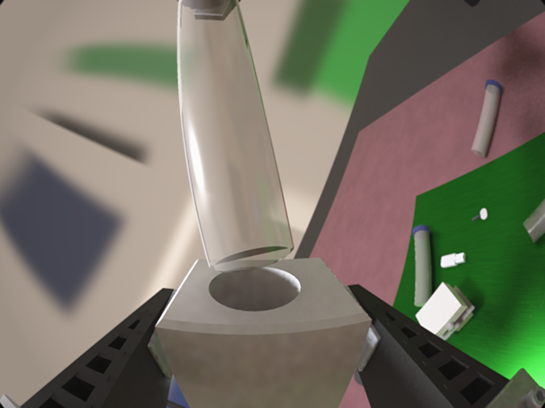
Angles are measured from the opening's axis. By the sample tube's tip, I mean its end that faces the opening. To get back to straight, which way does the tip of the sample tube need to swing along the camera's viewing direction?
Away from the camera
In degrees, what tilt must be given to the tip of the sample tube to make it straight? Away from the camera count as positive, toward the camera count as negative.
+7°
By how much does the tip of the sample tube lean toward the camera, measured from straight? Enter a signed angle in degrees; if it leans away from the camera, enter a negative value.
7°
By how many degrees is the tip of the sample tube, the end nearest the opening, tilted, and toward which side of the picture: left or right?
12° to the right
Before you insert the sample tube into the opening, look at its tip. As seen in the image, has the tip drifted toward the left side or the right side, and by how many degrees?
The right side, 12 degrees
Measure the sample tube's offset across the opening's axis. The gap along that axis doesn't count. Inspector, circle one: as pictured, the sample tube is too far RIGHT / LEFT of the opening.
Left
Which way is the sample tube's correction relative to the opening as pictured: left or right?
Right
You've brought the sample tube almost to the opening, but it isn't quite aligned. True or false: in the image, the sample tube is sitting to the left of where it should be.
True
